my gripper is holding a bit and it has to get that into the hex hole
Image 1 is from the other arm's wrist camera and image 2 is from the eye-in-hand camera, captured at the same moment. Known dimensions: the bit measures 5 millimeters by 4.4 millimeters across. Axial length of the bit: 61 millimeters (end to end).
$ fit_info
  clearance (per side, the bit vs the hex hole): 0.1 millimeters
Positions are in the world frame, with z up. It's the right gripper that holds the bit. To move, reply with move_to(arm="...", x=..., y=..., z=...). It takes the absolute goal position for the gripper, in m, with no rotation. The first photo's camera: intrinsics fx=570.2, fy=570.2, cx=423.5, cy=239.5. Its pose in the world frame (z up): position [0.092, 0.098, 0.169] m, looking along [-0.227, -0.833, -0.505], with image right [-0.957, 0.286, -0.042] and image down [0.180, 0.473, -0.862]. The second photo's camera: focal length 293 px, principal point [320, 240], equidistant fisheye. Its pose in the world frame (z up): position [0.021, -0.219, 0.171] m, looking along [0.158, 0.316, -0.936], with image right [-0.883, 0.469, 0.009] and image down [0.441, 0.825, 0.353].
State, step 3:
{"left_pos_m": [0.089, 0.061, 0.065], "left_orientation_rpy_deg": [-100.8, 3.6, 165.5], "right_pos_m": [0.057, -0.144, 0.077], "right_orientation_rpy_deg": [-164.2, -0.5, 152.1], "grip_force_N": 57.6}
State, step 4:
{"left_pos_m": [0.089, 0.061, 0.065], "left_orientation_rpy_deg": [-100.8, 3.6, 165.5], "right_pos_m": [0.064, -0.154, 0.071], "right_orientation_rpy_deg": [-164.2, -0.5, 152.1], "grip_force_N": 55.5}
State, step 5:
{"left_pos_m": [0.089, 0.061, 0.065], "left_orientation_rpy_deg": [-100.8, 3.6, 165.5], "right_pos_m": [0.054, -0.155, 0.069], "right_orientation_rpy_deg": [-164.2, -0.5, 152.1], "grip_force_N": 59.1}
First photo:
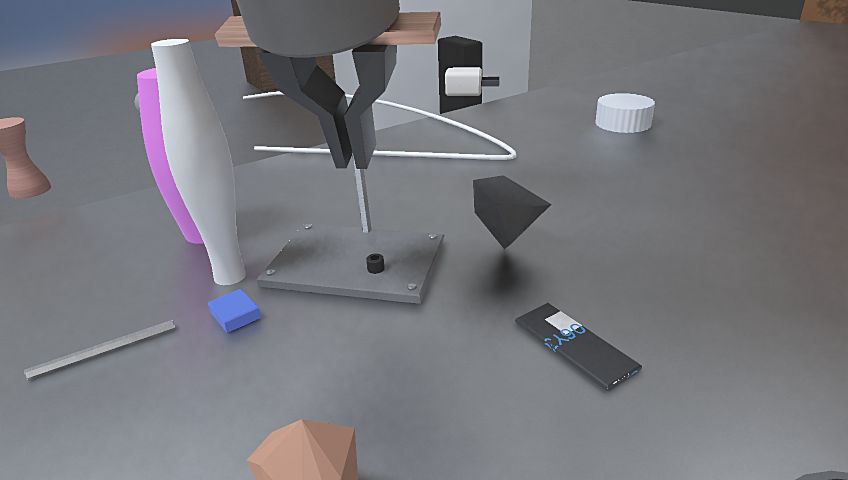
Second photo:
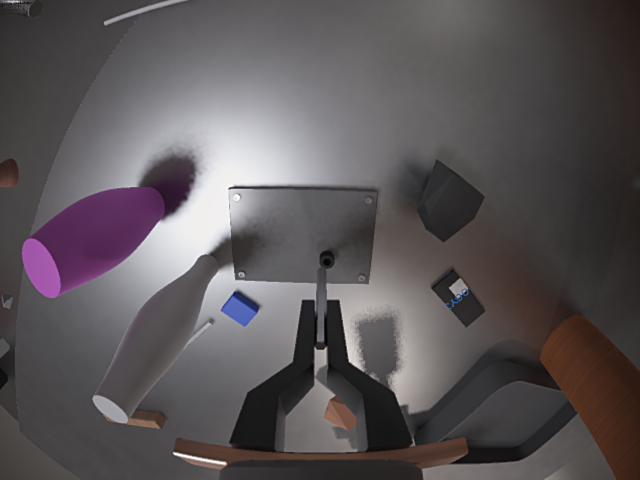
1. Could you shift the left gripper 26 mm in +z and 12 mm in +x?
move_to(arm="left", x=0.101, y=0.061, z=0.091)
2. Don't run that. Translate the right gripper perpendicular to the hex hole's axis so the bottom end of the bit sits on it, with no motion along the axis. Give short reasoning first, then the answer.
Now at [0.054, -0.155, 0.069]
Move by [-0.002, 0.003, 0.000]
x: 0.054 - 0.002 = 0.052
y: -0.155 + 0.003 = -0.152
z: 0.069 + 0.000 = 0.069
=> move_to(arm="right", x=0.052, y=-0.152, z=0.069)
